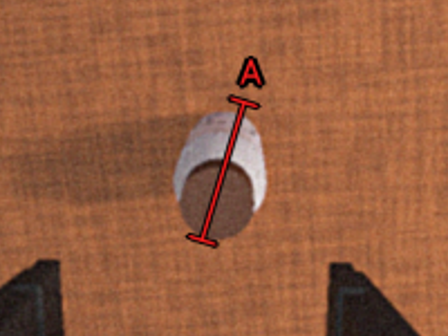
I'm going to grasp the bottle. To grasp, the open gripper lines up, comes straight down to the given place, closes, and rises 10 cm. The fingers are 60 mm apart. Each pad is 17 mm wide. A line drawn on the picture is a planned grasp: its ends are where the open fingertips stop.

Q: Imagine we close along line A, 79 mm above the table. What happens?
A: It's held firmly, and lifts cleanly.
